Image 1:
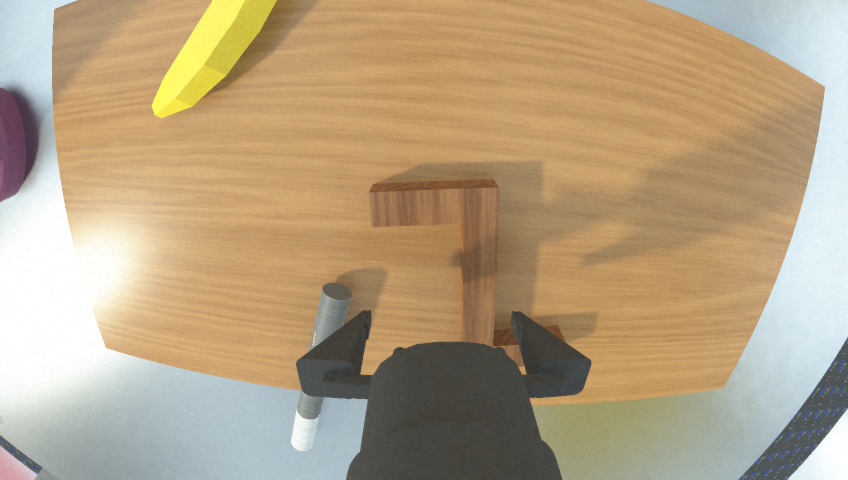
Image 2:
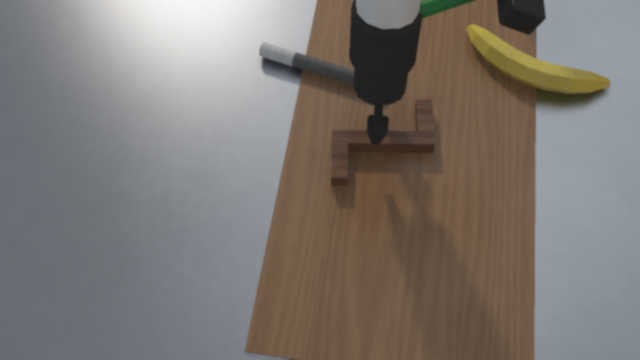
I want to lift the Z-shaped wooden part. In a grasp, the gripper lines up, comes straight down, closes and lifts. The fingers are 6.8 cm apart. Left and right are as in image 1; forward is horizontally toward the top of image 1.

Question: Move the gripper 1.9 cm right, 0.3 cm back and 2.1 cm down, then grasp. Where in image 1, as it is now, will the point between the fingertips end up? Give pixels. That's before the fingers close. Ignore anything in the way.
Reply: (476, 300)

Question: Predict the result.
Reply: It's held firmly, and lifts cleanly.

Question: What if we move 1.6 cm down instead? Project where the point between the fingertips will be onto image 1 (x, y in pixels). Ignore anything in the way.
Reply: (441, 299)

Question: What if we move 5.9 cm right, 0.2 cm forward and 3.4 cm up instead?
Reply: (582, 353)
